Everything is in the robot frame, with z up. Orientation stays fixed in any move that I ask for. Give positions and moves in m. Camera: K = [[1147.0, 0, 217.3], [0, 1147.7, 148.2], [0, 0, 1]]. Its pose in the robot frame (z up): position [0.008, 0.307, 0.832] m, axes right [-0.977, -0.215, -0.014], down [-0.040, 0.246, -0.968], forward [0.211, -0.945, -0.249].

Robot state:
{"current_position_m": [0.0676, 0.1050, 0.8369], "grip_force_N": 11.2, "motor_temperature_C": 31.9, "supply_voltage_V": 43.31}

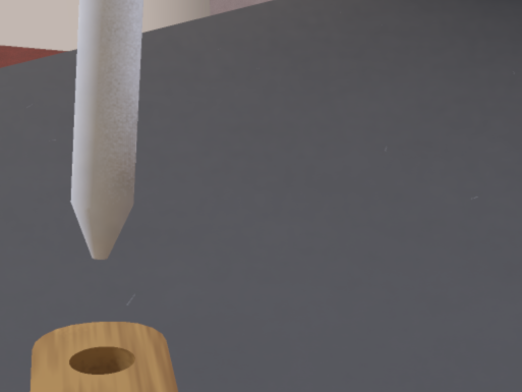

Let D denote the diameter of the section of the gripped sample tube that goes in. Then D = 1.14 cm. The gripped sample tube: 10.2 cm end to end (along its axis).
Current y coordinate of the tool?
0.1050
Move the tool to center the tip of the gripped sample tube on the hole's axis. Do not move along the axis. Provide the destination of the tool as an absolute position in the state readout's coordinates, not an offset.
[0.0676, 0.1060, 0.8369]
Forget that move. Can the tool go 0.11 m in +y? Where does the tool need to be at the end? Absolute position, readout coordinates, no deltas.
[0.0676, 0.2150, 0.8369]
